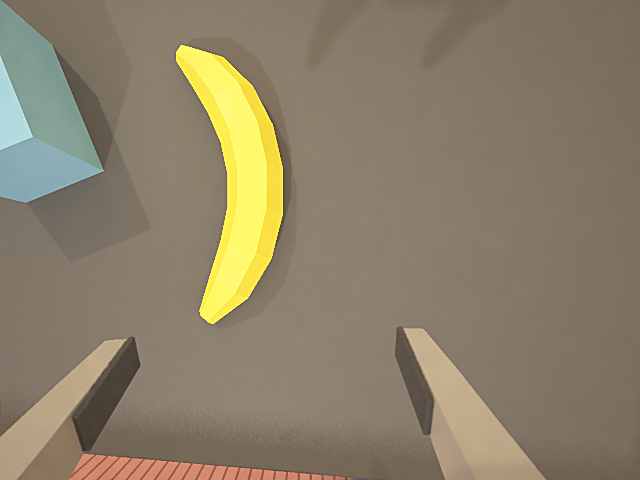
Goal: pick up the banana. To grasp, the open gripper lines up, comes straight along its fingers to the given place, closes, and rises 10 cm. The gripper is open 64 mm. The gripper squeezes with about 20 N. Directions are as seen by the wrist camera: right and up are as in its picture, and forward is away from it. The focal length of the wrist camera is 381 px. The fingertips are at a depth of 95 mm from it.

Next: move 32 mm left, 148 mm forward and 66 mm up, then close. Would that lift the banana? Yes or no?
Yes
